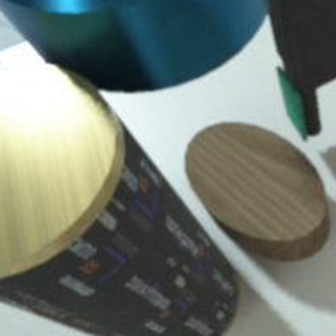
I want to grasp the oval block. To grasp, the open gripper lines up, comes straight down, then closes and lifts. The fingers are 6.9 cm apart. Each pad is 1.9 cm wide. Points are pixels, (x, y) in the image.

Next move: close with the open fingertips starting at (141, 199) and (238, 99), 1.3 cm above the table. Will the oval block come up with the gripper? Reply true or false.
false
